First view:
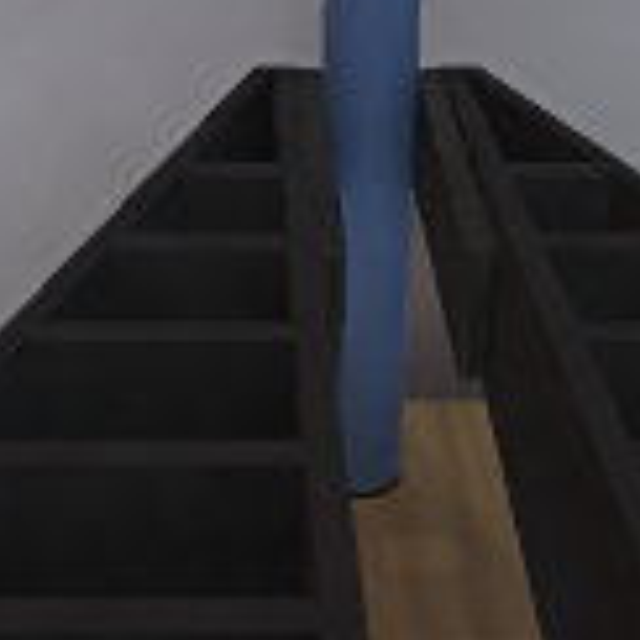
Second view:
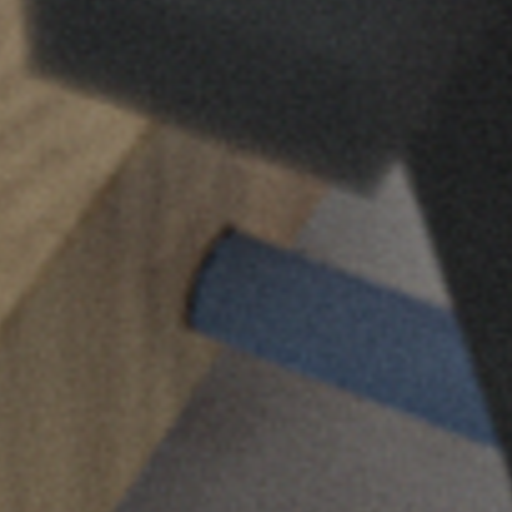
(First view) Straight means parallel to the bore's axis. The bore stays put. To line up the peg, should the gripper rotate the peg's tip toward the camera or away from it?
Rotate the tip 3° toward the camera.

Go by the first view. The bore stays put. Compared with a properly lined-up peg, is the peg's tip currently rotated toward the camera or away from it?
The tip is rotated 3° away from the camera.
